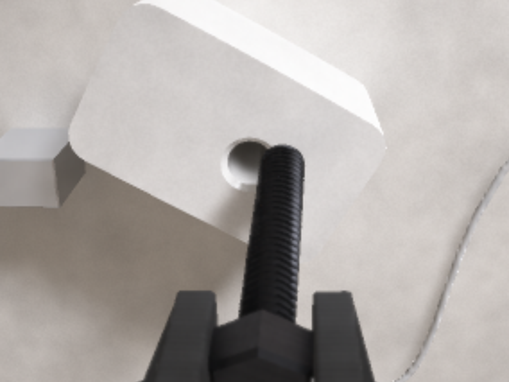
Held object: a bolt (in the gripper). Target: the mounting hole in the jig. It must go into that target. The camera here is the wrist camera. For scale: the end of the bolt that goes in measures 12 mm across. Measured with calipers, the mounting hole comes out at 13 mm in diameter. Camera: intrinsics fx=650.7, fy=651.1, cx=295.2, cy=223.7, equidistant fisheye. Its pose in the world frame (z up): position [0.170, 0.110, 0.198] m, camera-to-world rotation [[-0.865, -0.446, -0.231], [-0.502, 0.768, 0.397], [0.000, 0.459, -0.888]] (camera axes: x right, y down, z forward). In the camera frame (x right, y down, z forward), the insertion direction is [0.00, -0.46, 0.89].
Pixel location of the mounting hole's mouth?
(250, 165)

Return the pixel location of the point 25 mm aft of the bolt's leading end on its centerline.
(277, 219)

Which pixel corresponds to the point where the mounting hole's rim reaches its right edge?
(273, 167)

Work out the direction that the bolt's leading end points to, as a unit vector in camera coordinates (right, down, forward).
[0.04, -0.62, 0.78]

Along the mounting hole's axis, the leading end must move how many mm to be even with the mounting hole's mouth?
5 mm

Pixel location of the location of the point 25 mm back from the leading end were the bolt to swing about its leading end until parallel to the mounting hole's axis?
(281, 202)

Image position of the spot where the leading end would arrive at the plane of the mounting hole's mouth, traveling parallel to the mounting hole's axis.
(283, 155)

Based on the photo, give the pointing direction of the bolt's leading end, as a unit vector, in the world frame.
[0.06, -0.19, -0.98]

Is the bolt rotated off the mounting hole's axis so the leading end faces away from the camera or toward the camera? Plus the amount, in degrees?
11° toward

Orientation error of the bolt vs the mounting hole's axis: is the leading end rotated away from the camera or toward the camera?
Toward

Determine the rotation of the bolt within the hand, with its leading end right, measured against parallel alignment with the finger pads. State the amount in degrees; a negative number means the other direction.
2

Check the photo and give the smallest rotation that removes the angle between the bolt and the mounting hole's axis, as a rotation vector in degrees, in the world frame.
[11, 4, 0]

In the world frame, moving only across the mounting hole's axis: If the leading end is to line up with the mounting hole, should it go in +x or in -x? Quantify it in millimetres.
6 mm +x

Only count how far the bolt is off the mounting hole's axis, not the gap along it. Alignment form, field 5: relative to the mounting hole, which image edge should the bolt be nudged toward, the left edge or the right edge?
Left edge

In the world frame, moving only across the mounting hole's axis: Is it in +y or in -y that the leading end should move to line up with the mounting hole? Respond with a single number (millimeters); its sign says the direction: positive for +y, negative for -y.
7

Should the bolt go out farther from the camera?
Yes

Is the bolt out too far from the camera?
No
